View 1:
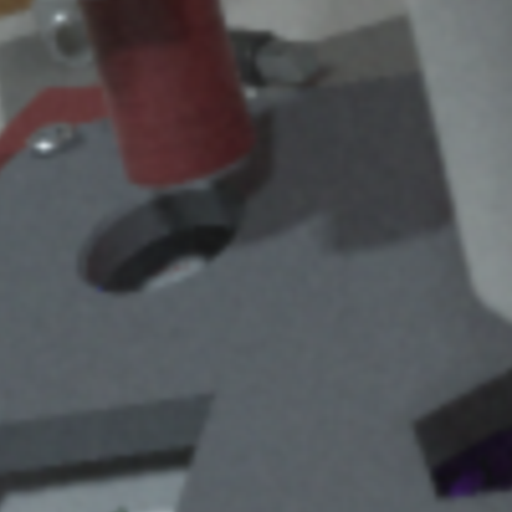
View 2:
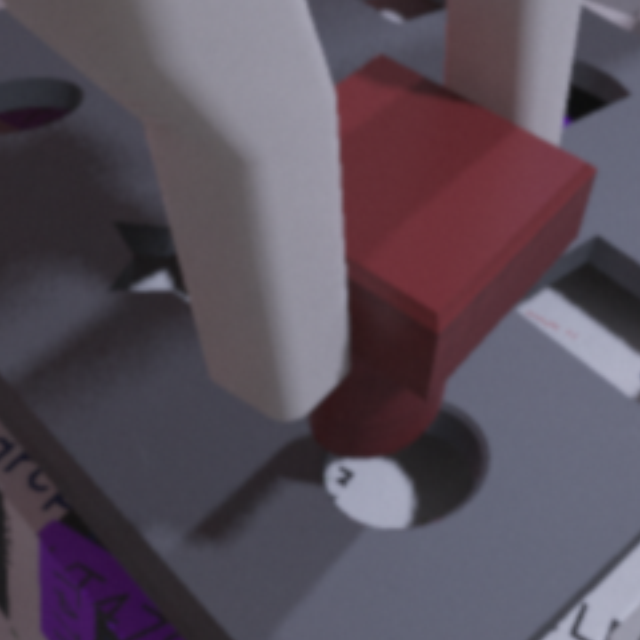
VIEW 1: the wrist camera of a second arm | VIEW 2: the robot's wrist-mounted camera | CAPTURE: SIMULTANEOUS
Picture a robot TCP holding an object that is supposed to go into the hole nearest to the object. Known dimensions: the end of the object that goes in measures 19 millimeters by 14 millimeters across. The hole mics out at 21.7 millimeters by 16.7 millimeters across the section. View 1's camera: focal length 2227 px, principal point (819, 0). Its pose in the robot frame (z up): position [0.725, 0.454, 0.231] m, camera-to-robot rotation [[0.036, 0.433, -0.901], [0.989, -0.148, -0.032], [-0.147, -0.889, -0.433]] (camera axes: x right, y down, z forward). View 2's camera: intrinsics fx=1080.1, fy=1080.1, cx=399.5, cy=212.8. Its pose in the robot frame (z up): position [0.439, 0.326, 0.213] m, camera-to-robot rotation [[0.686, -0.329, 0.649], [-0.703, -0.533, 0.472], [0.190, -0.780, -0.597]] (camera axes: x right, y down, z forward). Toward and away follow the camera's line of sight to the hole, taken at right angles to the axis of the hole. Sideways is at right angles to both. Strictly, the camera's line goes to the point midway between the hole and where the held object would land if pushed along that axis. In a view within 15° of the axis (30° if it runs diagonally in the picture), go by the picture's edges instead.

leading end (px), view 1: (191, 155)
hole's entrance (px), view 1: (162, 234)
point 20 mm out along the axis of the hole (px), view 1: (110, 74)
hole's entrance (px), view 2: (406, 458)
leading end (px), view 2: (377, 396)
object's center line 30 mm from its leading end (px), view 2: (400, 215)
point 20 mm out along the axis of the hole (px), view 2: (442, 340)
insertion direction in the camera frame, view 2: [-0.19, 0.78, 0.60]
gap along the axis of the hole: 8 mm
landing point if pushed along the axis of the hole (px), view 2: (365, 441)
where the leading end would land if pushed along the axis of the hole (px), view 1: (210, 217)

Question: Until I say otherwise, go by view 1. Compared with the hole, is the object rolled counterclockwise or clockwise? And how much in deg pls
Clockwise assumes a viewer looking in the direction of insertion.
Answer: counterclockwise, 8.6°

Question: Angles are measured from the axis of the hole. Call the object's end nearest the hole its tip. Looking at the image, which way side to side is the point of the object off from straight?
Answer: Left

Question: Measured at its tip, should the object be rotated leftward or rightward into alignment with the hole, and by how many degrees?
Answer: Rightward, 2.3°

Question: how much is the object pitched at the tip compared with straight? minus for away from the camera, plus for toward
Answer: +9.4°

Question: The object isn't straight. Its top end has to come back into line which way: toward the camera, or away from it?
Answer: toward

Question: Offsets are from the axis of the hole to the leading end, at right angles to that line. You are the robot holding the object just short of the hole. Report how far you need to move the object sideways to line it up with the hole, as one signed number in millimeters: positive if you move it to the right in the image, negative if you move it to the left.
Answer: -5 mm

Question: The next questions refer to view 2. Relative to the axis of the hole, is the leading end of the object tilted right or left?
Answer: right

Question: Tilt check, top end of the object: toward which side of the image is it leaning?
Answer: Left
